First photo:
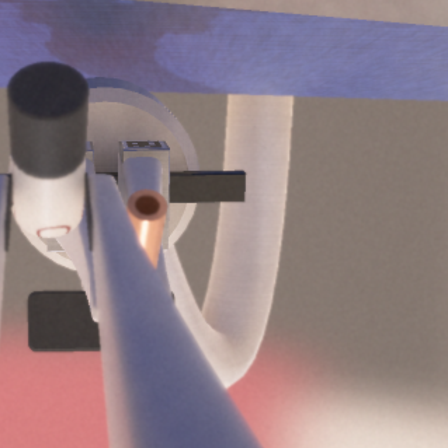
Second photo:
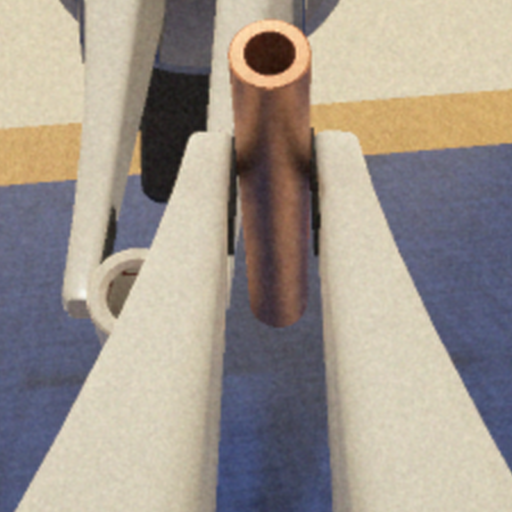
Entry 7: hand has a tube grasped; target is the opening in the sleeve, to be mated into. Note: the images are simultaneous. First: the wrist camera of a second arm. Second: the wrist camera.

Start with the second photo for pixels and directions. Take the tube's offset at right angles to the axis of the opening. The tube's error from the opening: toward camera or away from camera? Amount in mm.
Toward camera, 4.7 mm.
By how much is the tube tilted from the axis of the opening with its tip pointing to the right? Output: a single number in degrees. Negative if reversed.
0
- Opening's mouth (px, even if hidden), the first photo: (48, 210)
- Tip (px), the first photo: (147, 205)
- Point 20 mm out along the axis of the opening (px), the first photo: (49, 263)
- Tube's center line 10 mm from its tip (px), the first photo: (143, 233)
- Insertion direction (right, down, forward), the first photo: [0.01, -0.60, -0.80]
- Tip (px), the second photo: (278, 299)
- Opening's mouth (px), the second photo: (135, 293)
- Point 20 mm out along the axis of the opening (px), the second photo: (118, 233)
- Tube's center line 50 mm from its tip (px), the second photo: (272, 125)
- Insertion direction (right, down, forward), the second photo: [0.00, 0.48, 0.88]
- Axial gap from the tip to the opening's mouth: 0.2 mm
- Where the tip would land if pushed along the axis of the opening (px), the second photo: (278, 300)
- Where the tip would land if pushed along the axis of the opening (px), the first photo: (147, 204)
